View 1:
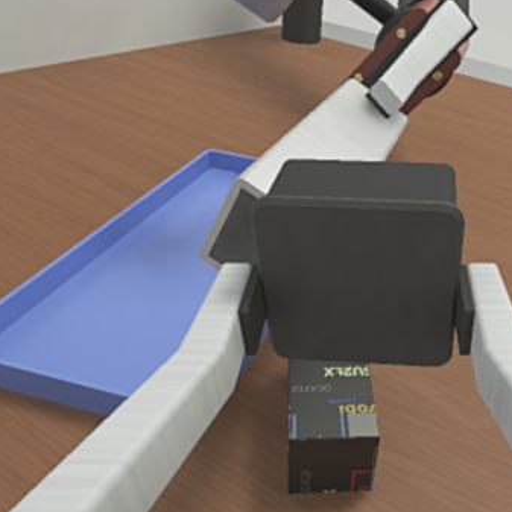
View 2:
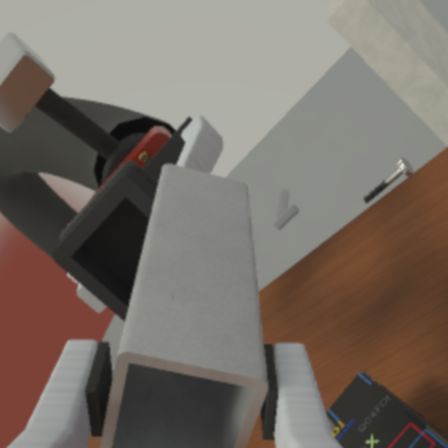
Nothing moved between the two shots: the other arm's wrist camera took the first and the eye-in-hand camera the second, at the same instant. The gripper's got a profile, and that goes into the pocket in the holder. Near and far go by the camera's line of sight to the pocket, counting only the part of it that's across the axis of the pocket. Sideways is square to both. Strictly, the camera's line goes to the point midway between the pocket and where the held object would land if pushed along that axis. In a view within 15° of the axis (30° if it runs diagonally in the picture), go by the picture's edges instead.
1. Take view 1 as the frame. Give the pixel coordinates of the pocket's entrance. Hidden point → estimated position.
[369, 237]
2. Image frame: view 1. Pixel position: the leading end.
[264, 249]
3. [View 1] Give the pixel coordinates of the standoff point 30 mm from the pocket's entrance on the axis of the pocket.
[379, 186]
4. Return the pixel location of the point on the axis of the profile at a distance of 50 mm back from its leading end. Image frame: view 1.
[319, 181]
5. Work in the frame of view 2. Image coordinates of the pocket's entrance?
[129, 256]
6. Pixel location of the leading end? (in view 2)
[196, 214]
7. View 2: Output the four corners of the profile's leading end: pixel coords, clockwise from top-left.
[163, 162], [249, 183], [226, 261], [147, 243]
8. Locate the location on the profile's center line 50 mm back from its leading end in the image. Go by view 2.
[191, 280]
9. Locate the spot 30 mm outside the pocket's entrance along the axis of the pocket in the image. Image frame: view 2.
[121, 285]
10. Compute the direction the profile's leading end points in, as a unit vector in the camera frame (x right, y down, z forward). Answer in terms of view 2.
[0.02, -0.60, 0.80]
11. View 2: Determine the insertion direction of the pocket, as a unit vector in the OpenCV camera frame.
[-0.03, -0.49, 0.87]
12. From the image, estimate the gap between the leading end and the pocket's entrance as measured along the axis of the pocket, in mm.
2.3 mm
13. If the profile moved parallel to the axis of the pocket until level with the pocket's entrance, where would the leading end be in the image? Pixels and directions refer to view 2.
[196, 212]
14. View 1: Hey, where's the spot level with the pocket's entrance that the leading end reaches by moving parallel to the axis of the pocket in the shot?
[262, 253]
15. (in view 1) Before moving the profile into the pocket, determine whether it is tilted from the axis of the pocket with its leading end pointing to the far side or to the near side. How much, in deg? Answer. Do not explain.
near side, 1.0°
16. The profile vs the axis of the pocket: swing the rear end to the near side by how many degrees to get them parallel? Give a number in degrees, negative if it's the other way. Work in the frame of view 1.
1.0
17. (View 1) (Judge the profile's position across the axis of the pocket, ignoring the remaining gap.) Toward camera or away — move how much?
15.8 mm toward the camera.
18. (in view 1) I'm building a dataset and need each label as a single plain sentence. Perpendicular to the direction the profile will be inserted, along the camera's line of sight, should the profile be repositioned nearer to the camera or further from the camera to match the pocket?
It should be repositioned nearer to the camera.
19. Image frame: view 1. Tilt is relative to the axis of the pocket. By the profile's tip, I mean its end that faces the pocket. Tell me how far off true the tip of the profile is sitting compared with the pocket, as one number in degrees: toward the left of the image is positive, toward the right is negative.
7.9°
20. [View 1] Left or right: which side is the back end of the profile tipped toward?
Right
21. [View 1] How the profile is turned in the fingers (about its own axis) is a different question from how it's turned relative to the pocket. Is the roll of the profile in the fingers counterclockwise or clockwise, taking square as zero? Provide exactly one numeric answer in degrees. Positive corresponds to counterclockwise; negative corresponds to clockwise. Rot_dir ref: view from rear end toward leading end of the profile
-13.2
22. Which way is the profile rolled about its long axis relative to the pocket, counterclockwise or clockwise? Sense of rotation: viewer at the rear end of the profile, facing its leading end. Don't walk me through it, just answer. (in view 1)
counterclockwise
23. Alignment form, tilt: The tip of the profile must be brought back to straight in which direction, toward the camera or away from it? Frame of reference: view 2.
The tip must be brought back 7.9° away from the camera.
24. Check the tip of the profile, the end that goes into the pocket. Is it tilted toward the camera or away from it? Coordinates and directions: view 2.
Toward the camera
